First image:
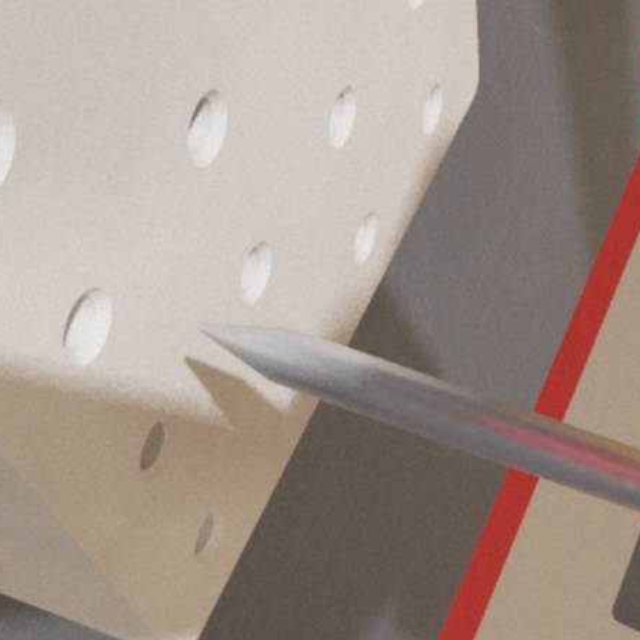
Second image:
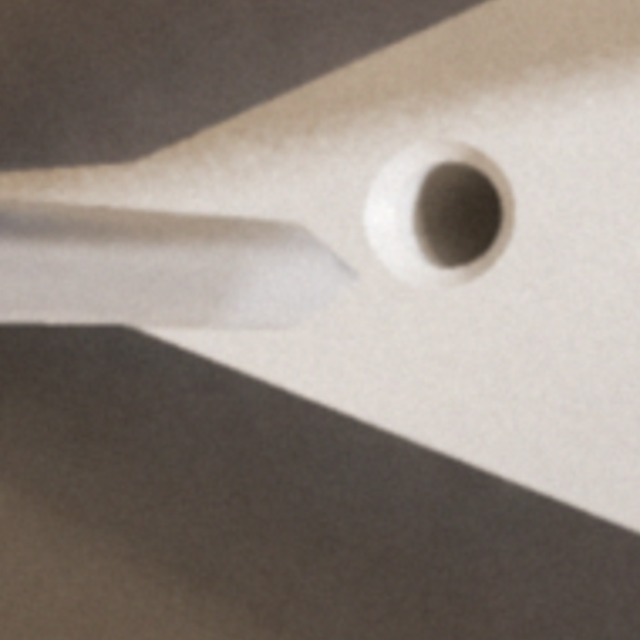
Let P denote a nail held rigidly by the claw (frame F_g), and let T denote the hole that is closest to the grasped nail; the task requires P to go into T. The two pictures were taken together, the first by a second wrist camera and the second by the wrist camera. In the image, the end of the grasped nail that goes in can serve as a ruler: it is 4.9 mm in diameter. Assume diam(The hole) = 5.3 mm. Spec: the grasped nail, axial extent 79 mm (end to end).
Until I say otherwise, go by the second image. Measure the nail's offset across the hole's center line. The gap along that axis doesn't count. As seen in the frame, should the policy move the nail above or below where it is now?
Above

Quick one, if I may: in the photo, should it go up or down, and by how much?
Up, 3.3 mm

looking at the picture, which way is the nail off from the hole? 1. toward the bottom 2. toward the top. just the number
1
